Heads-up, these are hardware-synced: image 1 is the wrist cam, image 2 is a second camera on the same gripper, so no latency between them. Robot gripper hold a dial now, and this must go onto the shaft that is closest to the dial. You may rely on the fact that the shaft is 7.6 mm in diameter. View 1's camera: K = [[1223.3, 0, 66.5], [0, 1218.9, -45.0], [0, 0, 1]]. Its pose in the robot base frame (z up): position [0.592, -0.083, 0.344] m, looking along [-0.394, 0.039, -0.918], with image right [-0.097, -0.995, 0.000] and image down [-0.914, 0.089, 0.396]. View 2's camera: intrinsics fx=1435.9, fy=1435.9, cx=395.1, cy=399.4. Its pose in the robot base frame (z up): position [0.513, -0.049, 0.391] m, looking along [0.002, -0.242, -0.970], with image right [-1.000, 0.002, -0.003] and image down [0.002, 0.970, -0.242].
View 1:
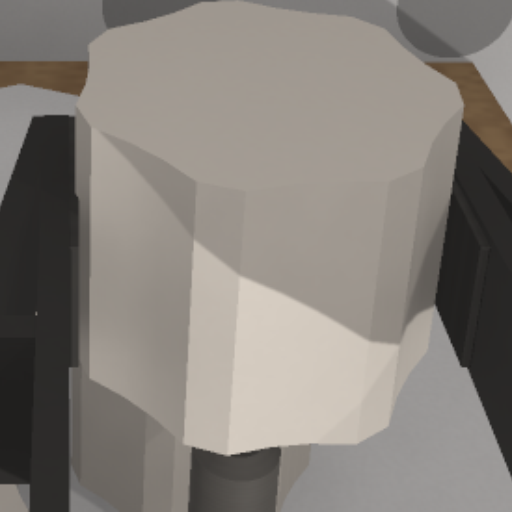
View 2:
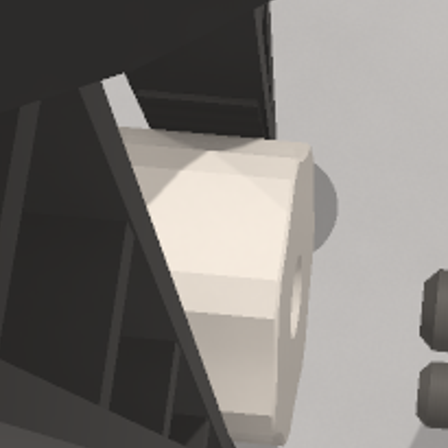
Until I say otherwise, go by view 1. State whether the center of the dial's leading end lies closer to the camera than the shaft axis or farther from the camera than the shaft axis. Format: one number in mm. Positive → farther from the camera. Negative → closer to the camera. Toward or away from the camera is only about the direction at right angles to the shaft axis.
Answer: 0.0
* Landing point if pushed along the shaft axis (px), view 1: [237, 435]
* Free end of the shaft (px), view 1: [237, 435]
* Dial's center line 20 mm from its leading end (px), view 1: [260, 116]
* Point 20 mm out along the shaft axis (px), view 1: [251, 243]
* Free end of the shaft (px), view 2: [422, 308]
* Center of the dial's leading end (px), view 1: [245, 326]

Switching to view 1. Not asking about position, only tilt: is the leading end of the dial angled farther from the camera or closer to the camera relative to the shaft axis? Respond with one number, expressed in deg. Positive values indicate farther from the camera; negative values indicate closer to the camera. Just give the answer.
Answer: 0
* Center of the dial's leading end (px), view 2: [296, 296]
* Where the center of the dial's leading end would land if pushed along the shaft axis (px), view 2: [422, 308]

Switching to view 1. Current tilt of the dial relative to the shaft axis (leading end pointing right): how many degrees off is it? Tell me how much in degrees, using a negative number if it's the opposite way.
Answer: 0

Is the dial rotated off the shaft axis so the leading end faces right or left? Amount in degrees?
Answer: 0°
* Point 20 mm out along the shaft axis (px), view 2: [208, 288]
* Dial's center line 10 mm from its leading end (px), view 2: [190, 287]
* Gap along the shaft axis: 11.7 mm
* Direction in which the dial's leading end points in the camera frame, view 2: [1.00, 0.09, -0.02]

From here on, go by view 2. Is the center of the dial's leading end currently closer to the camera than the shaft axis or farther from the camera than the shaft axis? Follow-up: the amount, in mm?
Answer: 0.0 mm
